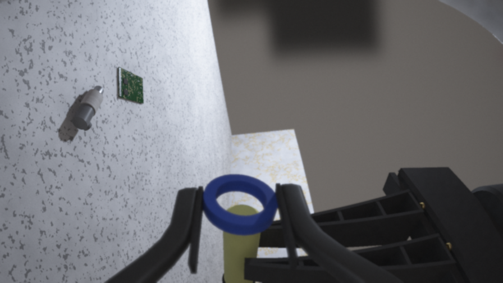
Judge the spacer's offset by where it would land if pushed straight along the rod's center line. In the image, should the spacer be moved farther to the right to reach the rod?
Yes
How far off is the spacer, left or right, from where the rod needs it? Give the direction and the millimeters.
1.4 mm left
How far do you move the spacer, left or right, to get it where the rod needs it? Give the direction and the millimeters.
1.4 mm right
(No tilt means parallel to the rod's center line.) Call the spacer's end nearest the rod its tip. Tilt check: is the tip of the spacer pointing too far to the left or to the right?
left
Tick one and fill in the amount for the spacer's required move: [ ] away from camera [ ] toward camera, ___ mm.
Away from camera, 7.8 mm
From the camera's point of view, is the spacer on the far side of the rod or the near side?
The near side
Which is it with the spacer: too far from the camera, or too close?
Too close to the camera, 7.8 mm.
